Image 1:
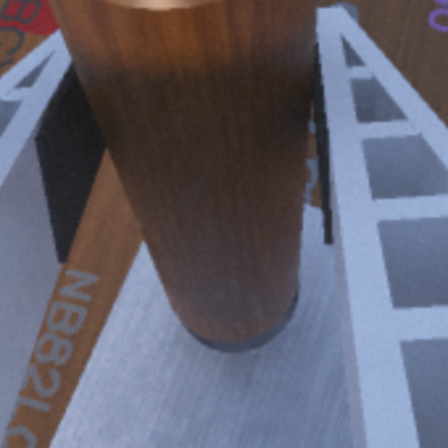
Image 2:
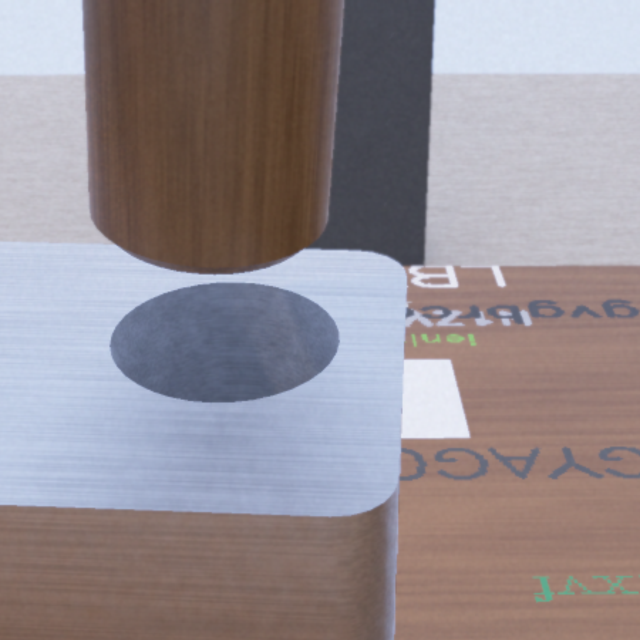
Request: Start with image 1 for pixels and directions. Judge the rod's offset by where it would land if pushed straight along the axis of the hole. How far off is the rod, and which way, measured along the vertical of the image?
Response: 1.3 mm toward the bottom

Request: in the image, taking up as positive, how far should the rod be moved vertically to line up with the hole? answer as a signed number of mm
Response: +1.3 mm

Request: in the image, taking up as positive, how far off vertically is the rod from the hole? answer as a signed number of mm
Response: -1.3 mm

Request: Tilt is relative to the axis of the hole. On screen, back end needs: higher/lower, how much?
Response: Lower, 4°

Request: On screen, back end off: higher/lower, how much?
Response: Higher, 4°

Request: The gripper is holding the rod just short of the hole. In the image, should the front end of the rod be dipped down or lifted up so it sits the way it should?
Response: up
